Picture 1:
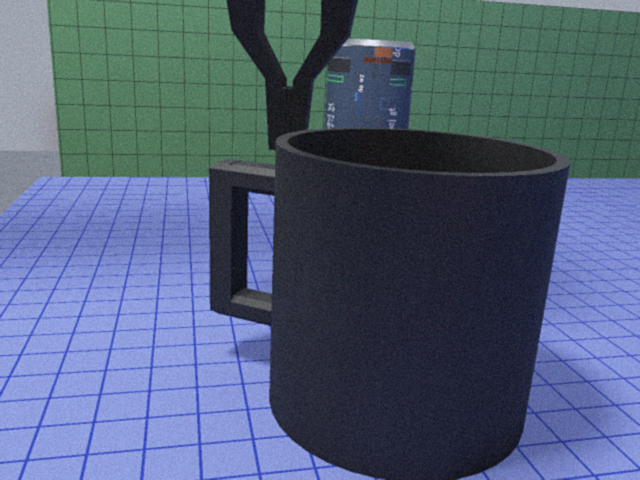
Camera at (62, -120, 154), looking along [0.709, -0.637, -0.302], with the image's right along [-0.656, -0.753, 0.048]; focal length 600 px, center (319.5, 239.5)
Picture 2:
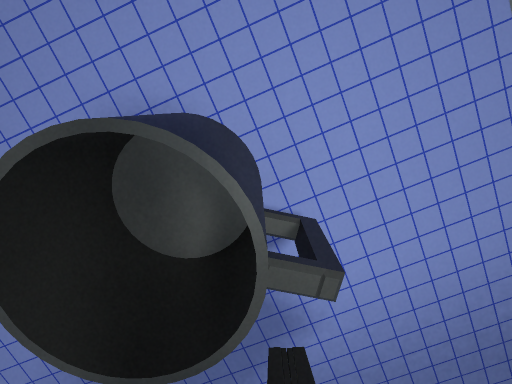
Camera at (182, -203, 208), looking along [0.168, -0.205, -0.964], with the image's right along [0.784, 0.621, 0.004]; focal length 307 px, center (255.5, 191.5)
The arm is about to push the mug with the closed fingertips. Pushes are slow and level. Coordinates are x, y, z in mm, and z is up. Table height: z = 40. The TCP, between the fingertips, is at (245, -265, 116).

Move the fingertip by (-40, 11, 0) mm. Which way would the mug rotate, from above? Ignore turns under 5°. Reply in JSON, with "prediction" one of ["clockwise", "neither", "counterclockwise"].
{"prediction": "counterclockwise"}

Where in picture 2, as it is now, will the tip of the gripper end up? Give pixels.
(214, 277)

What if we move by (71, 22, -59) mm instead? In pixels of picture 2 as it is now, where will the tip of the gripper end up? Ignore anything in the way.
(396, 316)
